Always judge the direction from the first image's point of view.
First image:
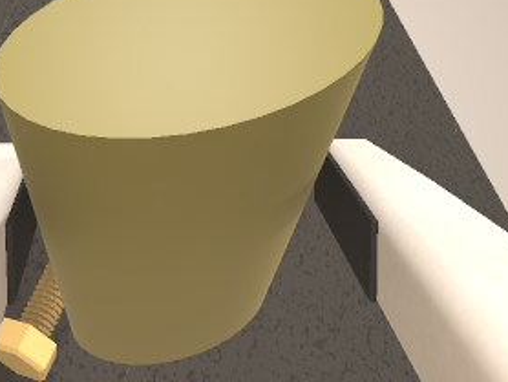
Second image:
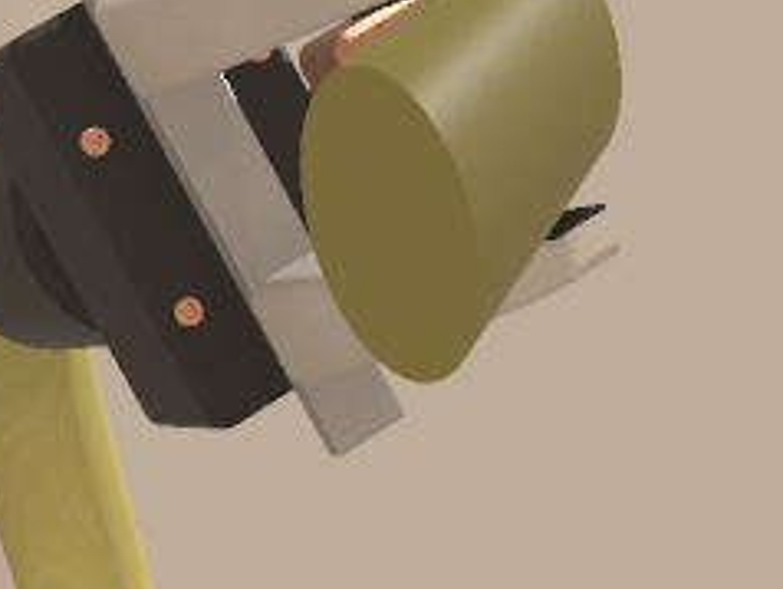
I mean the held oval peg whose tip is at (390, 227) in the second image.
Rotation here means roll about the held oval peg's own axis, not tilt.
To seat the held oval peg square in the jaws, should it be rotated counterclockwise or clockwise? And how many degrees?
Clockwise, 13°

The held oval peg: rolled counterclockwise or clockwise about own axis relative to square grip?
Counterclockwise
